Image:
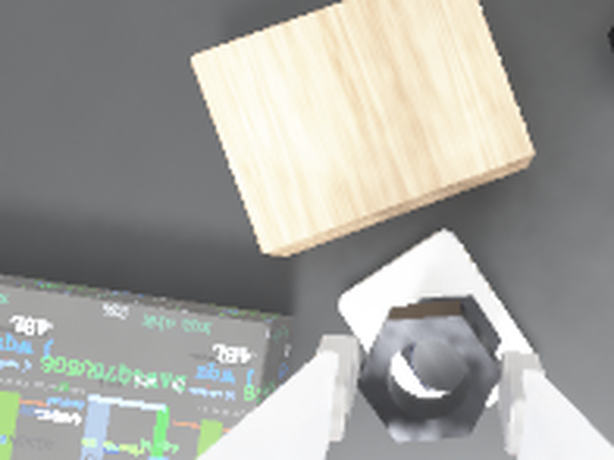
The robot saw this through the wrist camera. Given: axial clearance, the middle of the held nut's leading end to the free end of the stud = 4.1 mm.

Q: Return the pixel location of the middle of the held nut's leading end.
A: (429, 360)

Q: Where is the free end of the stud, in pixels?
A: (444, 358)

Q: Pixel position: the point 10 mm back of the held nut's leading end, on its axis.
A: (429, 374)

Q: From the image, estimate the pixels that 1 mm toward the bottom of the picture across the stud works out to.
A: 4.5

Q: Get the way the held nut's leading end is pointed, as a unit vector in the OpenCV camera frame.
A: [-0.06, -0.20, 0.98]

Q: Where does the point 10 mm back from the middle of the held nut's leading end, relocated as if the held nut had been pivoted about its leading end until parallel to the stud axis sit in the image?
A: (427, 364)

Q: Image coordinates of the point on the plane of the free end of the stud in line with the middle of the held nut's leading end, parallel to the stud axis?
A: (430, 358)

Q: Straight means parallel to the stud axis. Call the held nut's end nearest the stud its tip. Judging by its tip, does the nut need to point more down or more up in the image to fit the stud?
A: down

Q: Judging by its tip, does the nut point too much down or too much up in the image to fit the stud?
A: up

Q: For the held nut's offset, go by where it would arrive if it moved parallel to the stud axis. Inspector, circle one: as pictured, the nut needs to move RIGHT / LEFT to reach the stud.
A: Right

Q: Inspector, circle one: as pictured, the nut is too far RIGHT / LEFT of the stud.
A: Left

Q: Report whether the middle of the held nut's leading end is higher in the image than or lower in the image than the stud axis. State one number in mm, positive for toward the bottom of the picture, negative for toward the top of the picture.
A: 0

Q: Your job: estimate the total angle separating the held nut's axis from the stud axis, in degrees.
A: 12 degrees
